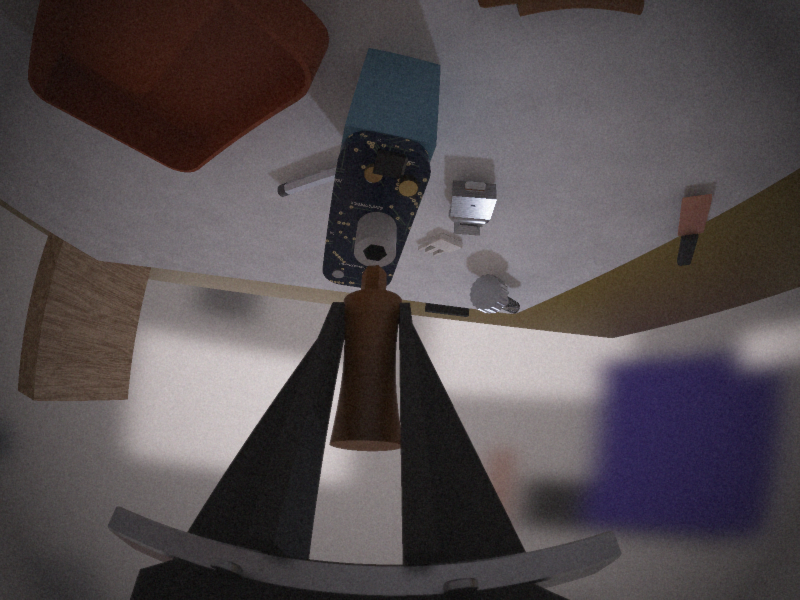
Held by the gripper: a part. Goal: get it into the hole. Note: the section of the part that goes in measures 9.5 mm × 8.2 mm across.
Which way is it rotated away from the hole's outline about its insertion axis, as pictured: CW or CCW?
CCW
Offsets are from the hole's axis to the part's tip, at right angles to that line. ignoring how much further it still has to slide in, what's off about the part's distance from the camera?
it's too far
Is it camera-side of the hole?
No.
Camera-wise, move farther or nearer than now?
Nearer
